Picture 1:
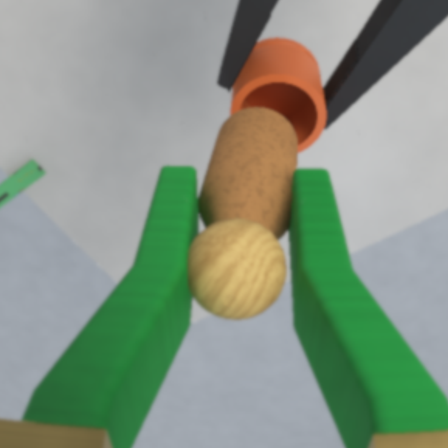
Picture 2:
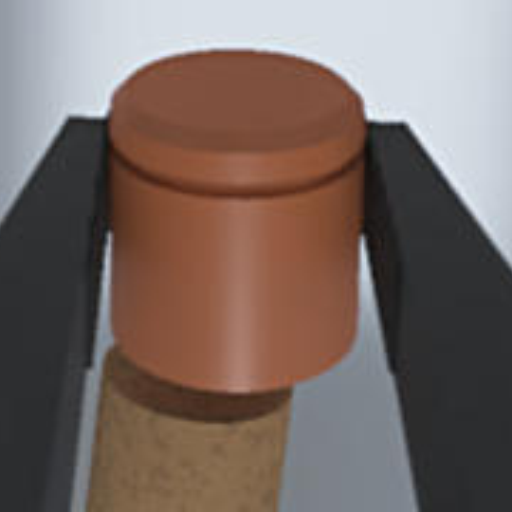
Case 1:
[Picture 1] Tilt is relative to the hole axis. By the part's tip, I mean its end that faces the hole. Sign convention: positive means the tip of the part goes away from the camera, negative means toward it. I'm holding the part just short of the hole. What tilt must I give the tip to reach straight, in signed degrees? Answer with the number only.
-8

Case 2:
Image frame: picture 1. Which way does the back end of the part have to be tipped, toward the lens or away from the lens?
Away from the lens

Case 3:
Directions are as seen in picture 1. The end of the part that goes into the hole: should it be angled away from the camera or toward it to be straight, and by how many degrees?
Toward the camera, 8°

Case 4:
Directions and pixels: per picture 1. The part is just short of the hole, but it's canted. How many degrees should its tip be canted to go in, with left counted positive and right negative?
+3°

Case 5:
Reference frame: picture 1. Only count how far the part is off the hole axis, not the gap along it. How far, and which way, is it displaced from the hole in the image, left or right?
5 mm left

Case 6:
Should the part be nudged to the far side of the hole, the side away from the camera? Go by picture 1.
No
